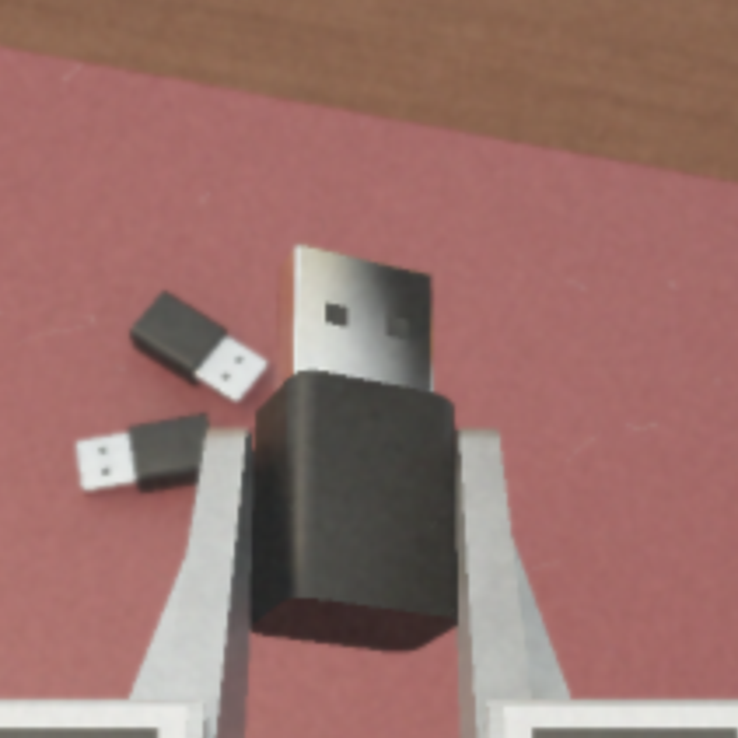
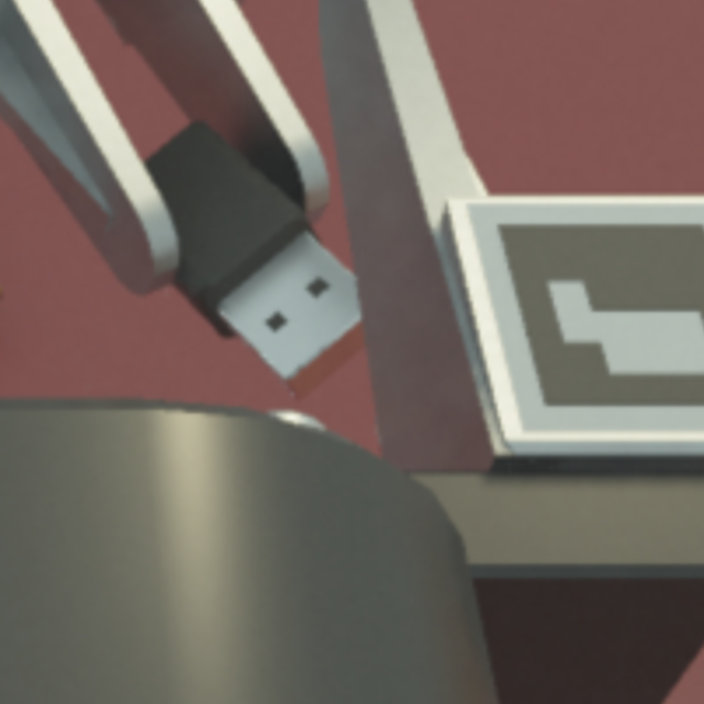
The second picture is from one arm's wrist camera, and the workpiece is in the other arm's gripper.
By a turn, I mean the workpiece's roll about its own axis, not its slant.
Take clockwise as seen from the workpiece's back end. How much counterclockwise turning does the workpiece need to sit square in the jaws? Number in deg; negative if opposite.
25
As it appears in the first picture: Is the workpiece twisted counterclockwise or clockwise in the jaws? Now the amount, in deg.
25° clockwise
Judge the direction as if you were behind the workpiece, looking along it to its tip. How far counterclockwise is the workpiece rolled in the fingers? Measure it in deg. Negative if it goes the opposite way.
-25
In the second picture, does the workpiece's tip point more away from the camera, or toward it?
toward
